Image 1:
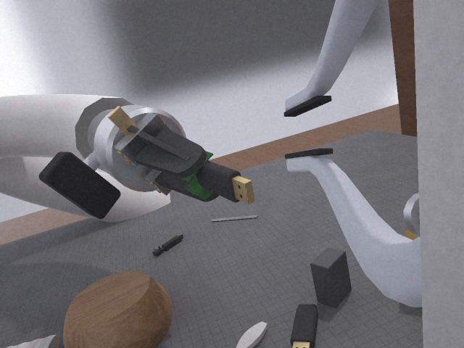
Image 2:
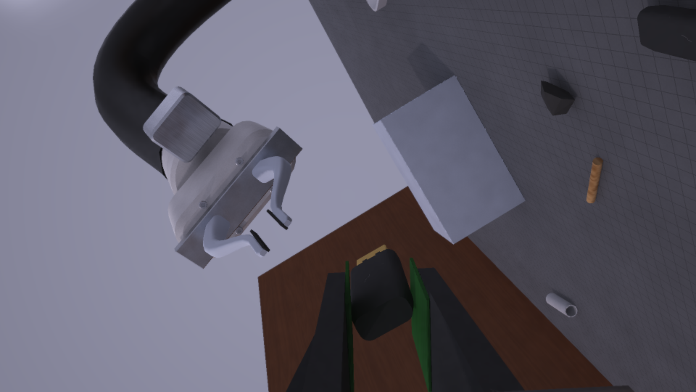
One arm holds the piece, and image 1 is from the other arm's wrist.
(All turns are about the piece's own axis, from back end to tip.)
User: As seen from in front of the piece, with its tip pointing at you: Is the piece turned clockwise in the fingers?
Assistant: Yes
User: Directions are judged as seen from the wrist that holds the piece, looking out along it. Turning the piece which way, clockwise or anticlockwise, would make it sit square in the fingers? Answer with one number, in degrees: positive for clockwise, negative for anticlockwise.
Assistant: 28
